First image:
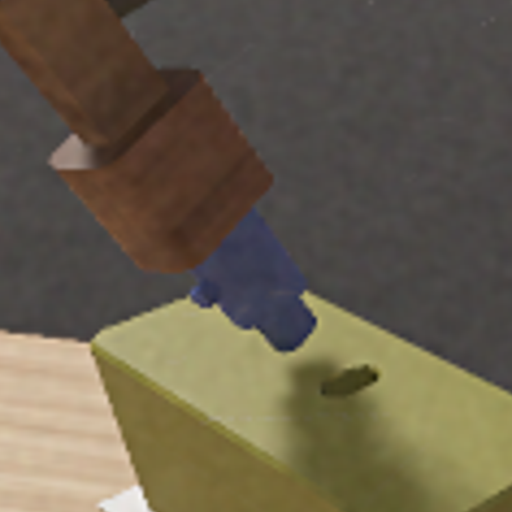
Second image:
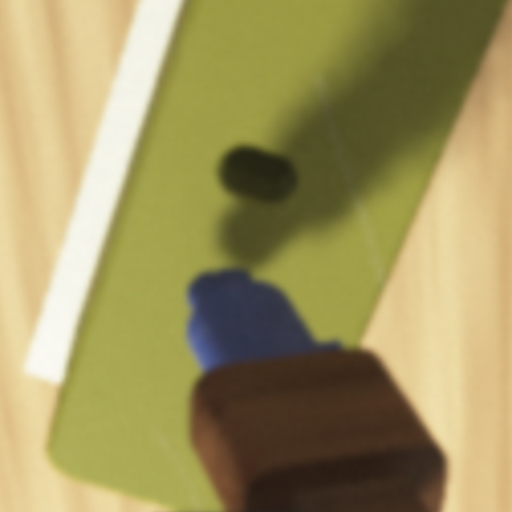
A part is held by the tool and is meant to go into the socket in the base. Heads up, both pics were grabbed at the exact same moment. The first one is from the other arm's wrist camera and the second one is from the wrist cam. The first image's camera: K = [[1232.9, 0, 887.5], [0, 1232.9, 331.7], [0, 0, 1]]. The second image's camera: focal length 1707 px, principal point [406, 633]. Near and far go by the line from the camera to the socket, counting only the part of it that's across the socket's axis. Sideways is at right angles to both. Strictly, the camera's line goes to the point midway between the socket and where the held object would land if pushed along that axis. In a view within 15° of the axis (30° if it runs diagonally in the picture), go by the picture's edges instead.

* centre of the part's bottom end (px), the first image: [296, 334]
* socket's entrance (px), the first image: [349, 381]
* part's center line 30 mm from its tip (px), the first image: [111, 95]
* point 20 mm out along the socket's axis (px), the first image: [305, 196]
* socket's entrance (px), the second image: [258, 175]
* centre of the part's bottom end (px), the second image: [219, 289]
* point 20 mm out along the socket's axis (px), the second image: [253, 287]
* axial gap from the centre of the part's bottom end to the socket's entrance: 2.3 mm
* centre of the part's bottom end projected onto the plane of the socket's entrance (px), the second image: [221, 276]
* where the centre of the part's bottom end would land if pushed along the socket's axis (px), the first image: [301, 354]

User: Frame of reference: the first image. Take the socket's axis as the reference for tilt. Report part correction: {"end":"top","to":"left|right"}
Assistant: {"end":"top","to":"right"}

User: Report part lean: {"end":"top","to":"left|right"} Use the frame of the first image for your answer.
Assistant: {"end":"top","to":"left"}

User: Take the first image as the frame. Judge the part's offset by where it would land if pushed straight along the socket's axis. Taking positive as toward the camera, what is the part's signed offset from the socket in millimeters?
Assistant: -7.6 mm

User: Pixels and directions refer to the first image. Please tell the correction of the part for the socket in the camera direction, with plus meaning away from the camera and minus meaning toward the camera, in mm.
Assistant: -7.6 mm

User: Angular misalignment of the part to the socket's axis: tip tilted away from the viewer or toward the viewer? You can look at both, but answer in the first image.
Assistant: away

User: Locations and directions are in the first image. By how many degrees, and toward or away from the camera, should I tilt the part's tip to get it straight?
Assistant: 9 degrees, toward the camera.

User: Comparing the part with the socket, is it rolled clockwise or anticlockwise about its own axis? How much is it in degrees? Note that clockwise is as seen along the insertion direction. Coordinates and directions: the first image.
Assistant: anticlockwise, 19°

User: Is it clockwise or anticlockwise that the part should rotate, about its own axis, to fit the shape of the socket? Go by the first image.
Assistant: clockwise
